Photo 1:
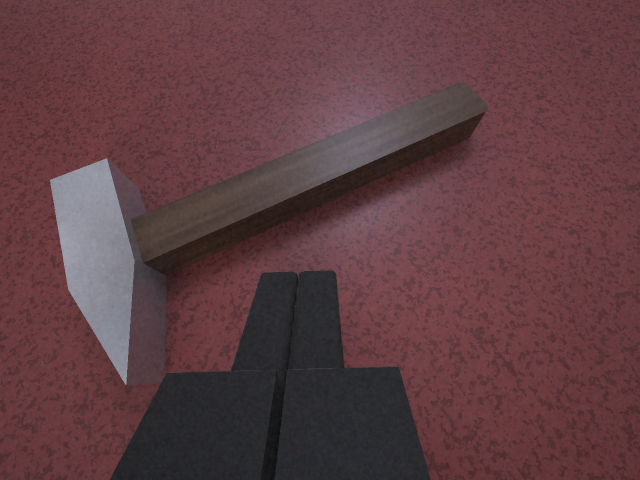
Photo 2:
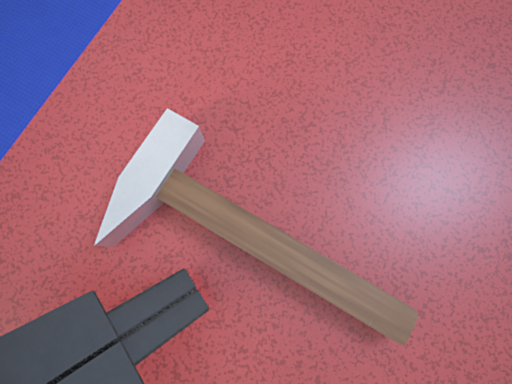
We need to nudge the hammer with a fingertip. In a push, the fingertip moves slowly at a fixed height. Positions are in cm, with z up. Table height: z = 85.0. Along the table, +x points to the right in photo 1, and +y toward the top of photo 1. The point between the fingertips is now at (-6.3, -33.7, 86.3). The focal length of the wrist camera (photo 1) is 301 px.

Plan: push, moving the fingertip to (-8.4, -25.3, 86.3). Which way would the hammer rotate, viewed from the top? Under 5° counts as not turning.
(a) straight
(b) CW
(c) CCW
c

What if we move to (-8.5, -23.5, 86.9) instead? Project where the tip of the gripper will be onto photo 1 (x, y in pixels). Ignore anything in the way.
(259, 86)

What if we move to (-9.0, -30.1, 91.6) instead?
(182, 113)

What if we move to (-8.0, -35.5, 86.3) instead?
(252, 343)

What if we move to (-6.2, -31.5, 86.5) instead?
(305, 237)

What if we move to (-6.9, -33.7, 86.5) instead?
(284, 291)
